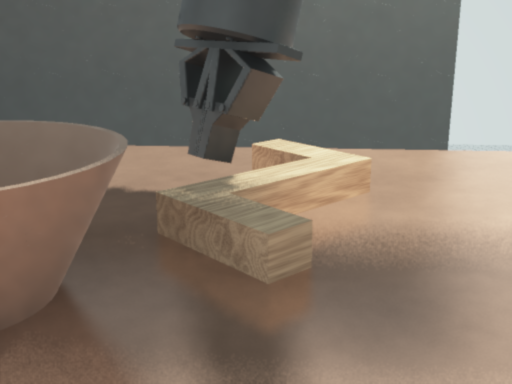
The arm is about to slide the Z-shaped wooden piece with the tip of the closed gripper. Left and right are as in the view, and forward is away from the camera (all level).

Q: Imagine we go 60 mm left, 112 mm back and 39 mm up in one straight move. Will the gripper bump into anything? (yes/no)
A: yes
